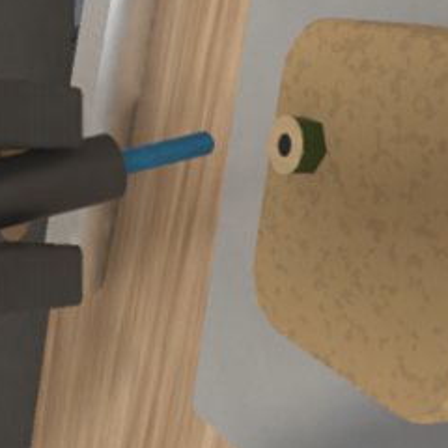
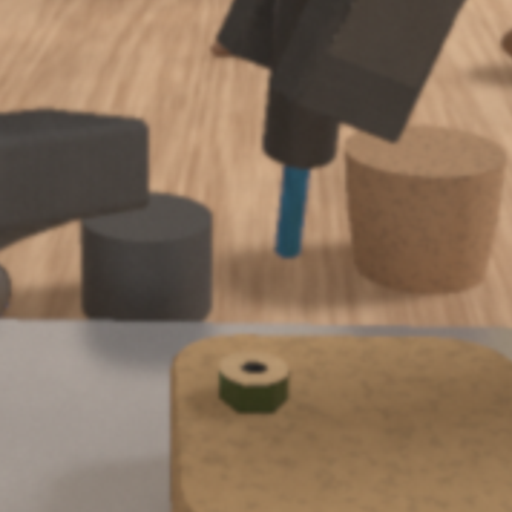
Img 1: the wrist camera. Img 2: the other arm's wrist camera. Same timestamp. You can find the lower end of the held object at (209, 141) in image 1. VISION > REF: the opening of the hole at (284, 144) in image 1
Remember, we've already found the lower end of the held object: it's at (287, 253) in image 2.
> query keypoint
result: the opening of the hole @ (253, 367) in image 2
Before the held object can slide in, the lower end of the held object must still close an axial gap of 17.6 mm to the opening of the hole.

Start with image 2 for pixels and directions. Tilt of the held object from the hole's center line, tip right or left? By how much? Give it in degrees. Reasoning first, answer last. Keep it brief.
Tip at (287, 253)
20 mm back along its center line: (300, 136)
If it were straight, that would be at (289, 123)
The difference has a component of 10.4 px right
At about 7.11 px/mm, that's 10.4 / 7.11 = 1.5 mm
Its back end leans asin(1.5 / 20) = 4° that way, so its tip points left
Answer: 4° left
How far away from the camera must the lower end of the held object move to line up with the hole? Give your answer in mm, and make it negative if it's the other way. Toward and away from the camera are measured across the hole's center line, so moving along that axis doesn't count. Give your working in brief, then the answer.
Image 2: tip at (287, 253), hole at (253, 367)
Image 1: tip at (209, 141), hole at (284, 144)
Let g be the gap along the axis, d the offset away from image 2's camera, and s the offset to the right in image 2
s ≈ 4.5 mm
In image 2 it looks 16.4 mm out along the axis: 0.89 g + 0.46 d - 0.01 s = 16.4
In image 1 it looks -0.3 mm across the axis (down is positive): -0.95 d + 0.3 s = -0.3
Solving: g = 17.6 mm, d = 1.7 mm
Answer: -1.7
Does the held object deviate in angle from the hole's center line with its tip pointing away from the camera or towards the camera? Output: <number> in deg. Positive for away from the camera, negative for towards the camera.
12
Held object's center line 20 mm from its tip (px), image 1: (99, 169)
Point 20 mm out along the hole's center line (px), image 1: (181, 143)
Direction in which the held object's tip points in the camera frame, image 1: [0.92, -0.23, 0.32]
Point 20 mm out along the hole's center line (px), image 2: (255, 241)
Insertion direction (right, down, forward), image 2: [0.01, 0.98, 0.20]
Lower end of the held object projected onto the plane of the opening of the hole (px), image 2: (284, 364)
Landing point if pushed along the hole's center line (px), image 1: (301, 143)
